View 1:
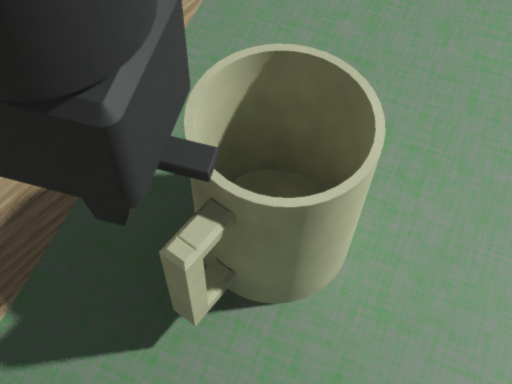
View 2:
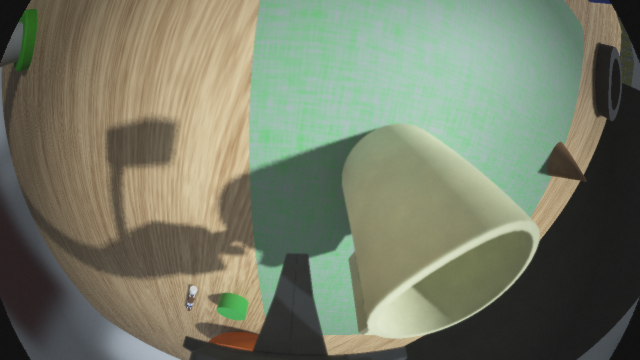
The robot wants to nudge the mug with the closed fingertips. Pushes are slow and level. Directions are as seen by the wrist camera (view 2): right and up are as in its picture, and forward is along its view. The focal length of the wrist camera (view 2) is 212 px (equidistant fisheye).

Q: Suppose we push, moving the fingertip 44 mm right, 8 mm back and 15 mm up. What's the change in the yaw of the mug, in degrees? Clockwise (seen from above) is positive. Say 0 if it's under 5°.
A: 0

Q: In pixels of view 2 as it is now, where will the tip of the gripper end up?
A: (377, 233)
